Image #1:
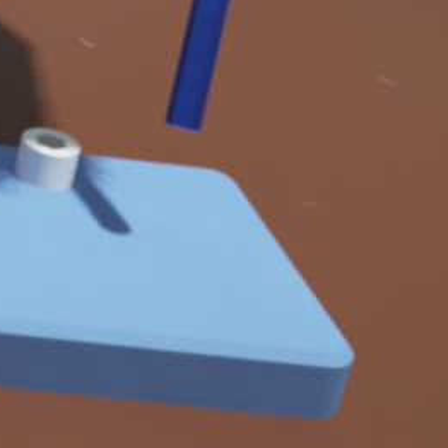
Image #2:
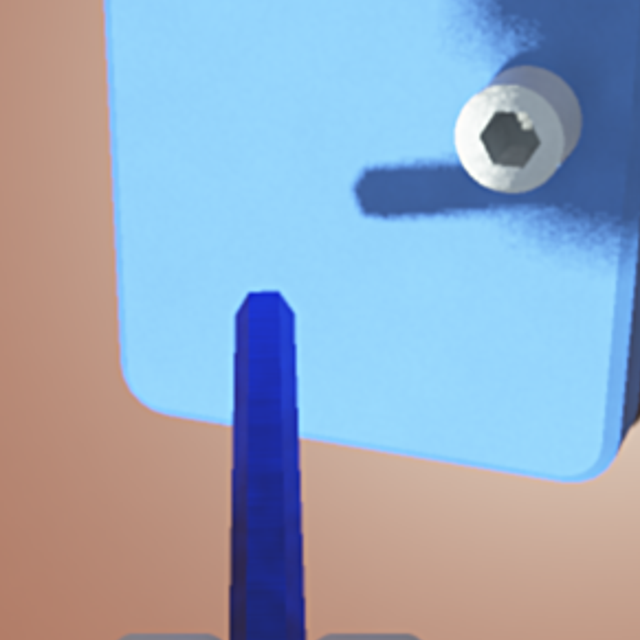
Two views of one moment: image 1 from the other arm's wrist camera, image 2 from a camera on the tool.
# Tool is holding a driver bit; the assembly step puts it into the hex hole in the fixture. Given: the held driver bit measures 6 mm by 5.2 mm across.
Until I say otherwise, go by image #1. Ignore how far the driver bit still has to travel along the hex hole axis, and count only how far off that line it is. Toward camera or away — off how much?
13.4 mm toward the camera.
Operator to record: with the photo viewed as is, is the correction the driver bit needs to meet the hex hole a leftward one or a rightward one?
Leftward
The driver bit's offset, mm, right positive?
21.4 mm
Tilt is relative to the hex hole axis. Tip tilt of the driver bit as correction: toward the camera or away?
As correction, the tip should be tilted 23.3° away from the camera.
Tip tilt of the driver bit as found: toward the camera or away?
As found, the tip is tilted 23.3° toward the camera.
